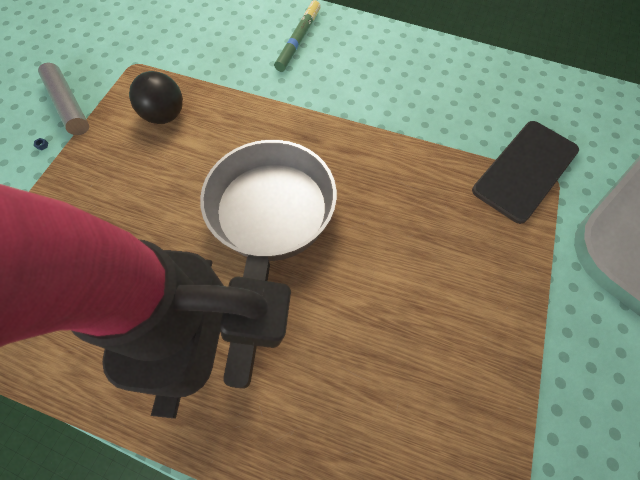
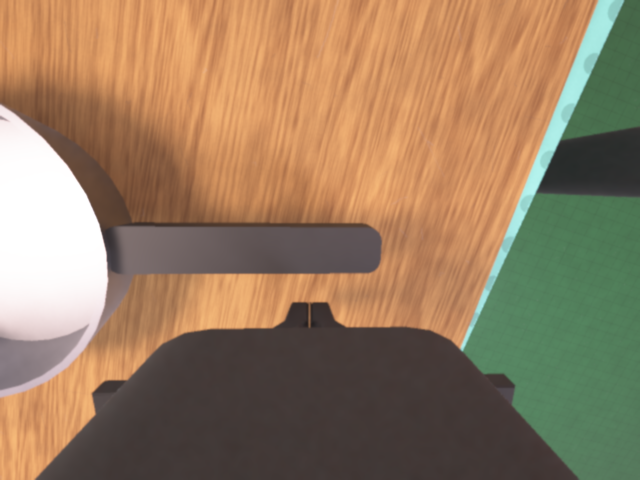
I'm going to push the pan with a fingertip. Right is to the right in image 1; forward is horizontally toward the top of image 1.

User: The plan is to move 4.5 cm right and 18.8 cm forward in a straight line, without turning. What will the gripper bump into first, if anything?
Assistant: The pan
